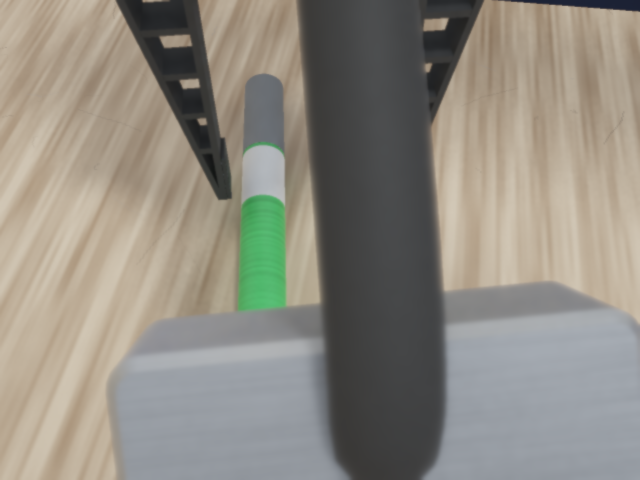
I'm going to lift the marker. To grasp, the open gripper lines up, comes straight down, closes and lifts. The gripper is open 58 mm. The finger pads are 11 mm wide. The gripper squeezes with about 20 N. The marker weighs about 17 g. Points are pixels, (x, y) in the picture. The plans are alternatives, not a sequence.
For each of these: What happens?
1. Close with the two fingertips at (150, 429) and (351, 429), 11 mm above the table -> The fingers miss it, and close on air.
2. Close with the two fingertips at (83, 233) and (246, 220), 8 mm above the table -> A finger hits the marker on the way in.
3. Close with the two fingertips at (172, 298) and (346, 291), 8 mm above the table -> It's held firmly, and lifts cleanly.
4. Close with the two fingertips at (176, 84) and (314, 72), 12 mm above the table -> It slips out of the fingers as they lift.
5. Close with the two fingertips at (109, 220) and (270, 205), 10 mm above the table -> A finger hits the marker on the way in.
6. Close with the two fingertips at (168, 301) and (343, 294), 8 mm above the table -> It's held firmly, and lifts cleanly.
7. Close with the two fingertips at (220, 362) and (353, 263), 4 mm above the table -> It's held firmly, and lifts cleanly.
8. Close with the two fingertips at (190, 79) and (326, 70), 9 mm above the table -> The fingers miss it, and close on air.
